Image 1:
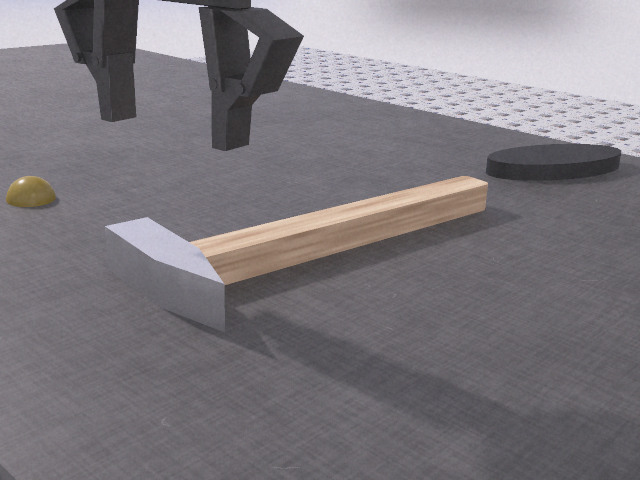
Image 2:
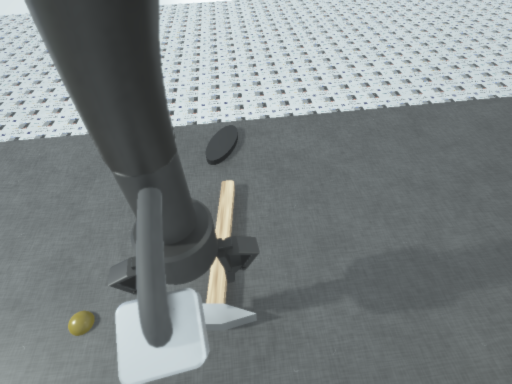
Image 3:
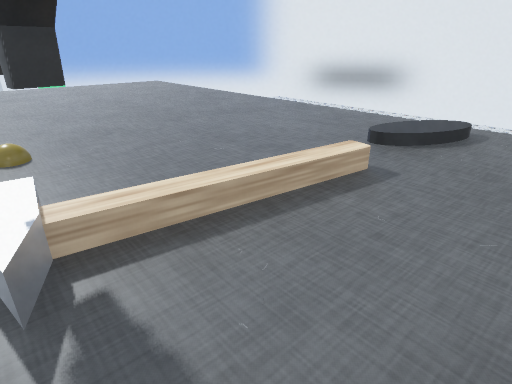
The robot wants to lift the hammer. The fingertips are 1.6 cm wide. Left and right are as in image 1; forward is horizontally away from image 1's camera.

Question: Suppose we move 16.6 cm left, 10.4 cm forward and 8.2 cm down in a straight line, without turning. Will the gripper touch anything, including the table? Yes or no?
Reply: Yes
